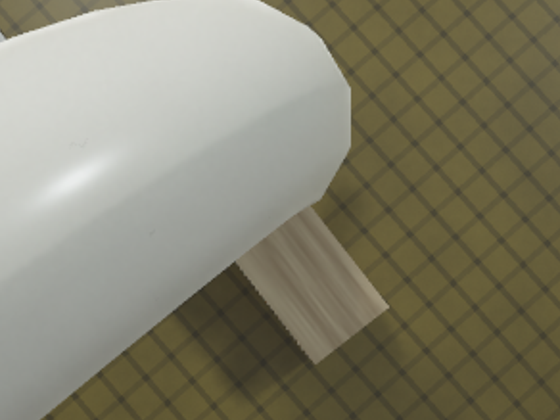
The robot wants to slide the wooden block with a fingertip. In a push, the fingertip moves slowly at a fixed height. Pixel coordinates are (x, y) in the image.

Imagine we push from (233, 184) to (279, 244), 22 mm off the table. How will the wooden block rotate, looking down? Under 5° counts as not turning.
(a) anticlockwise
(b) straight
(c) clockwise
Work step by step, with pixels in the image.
In the image, it goes mostly down.
The center of mass is at (306, 281).
The push's line passes through the center of mass.
Pushing down, through the center of mass, slides it with almost no turn.
Answer: b
